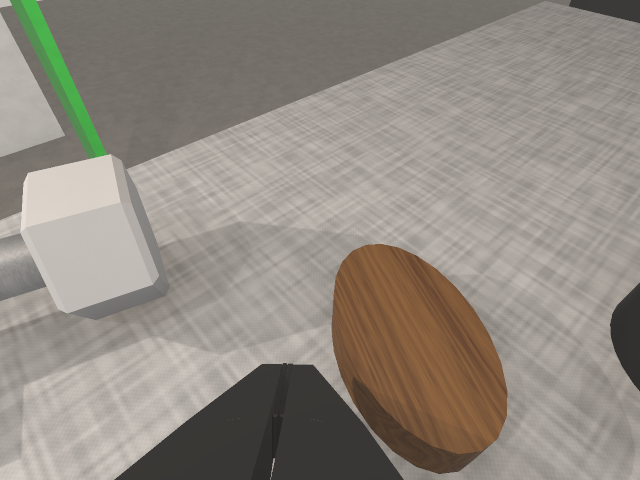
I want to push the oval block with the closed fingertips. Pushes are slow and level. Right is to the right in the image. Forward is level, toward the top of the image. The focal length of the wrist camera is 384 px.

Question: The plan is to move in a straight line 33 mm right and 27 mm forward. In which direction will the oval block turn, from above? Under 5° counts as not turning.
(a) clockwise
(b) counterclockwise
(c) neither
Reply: a

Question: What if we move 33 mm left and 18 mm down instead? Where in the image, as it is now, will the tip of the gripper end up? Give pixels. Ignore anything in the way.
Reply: (204, 399)

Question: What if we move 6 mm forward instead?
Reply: (288, 364)

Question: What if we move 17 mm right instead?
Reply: (334, 380)

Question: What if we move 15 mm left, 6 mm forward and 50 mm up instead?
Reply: (224, 277)
